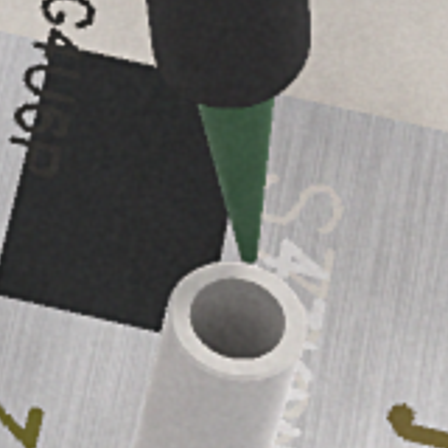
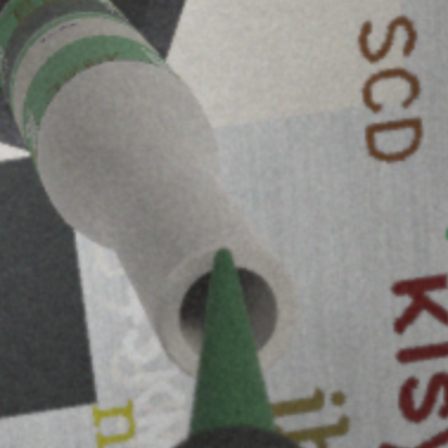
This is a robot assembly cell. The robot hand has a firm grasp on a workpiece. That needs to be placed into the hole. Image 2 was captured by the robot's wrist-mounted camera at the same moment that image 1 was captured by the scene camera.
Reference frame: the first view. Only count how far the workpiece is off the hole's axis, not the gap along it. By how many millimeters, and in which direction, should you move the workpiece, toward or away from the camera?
6.0 mm toward the camera
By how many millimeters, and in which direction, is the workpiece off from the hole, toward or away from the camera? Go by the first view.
6.0 mm away from the camera
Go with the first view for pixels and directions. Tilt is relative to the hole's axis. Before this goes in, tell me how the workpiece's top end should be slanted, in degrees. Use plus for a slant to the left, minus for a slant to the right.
-9°
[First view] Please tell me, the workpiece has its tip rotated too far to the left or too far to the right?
Too far to the right.
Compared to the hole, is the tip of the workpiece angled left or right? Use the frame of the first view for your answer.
Right.
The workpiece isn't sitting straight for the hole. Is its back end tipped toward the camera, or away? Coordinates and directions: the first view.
Toward
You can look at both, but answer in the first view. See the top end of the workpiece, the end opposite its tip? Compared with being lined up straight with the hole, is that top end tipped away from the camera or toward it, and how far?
Toward the camera, 10 degrees.
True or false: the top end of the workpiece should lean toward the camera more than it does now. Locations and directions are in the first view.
False
